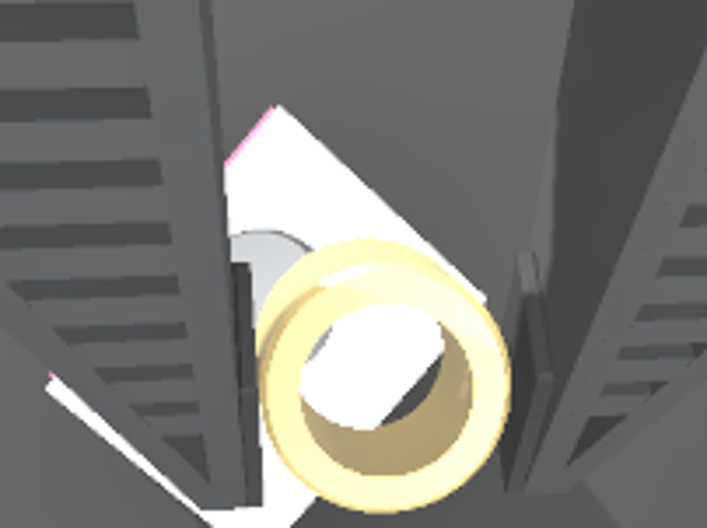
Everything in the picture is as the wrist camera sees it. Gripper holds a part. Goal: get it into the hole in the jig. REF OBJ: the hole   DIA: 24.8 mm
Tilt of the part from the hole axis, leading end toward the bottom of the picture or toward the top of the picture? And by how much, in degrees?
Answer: 8° up

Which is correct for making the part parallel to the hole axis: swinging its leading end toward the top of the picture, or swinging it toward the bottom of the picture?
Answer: down

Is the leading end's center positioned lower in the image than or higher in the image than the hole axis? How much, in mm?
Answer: 2.8 mm lower

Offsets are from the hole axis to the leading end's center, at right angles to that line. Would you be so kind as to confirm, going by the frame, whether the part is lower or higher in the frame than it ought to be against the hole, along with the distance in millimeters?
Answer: Lower, 2.8 mm
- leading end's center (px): (366, 353)
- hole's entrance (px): (264, 303)
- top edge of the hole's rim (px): (262, 228)
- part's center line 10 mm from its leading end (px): (376, 372)
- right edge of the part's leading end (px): (476, 352)
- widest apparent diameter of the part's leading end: 225 px
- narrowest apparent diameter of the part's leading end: 220 px
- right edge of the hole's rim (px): (337, 303)
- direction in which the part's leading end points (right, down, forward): [-0.12, -0.37, 0.92]

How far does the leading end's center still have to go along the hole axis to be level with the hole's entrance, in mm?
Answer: Can't tell exactly from nearly end-on: probably 78 to 103 mm. A side view would settle it.
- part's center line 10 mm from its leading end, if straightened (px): (376, 359)
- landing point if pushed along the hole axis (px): (315, 320)
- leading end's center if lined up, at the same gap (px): (287, 327)
